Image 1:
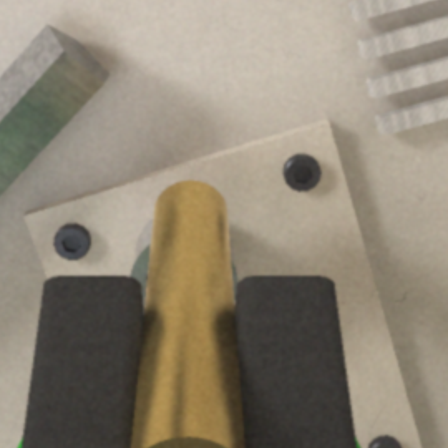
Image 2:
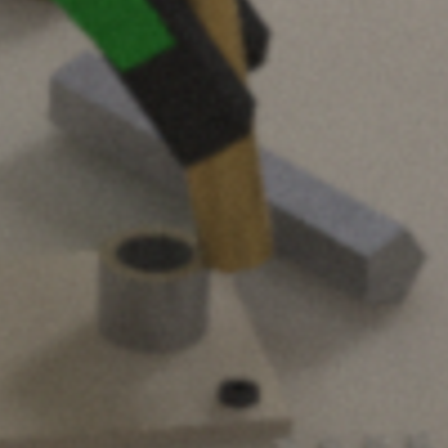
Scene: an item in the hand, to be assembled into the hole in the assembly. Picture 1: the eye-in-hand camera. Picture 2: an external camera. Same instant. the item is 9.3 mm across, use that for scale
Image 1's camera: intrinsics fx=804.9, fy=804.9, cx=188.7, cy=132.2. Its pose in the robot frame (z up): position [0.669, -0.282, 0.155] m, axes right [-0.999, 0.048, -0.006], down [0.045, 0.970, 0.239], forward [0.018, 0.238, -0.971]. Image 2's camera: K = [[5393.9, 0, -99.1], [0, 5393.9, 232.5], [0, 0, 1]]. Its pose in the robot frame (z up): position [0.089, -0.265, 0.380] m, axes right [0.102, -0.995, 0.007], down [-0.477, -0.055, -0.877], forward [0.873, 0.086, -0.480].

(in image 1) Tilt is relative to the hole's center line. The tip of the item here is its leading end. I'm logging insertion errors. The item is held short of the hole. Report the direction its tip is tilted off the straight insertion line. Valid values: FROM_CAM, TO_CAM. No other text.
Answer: TO_CAM
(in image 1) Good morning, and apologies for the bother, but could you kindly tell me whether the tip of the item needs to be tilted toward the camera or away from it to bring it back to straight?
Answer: Away
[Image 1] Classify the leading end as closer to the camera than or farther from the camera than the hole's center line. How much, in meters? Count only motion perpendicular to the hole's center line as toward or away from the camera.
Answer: 0.0102 m closer
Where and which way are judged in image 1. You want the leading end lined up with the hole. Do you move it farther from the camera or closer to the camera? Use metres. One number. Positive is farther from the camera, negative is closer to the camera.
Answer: +0.0102
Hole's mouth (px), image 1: (183, 284)
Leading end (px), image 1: (190, 213)
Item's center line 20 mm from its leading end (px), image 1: (189, 310)
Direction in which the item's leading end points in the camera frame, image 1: [0.01, -0.41, 0.91]
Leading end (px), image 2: (237, 254)
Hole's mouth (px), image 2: (154, 253)
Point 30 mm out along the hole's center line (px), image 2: (162, 36)
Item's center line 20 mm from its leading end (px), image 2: (214, 110)
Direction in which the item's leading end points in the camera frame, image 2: [0.17, 0.88, 0.45]
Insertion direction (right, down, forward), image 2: [-0.01, 0.88, 0.48]
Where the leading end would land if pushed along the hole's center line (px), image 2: (236, 263)
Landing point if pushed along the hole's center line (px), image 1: (190, 209)
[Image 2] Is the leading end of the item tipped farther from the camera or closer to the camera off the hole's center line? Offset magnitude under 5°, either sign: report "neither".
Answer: neither
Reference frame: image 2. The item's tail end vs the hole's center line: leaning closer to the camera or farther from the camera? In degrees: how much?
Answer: 1° farther
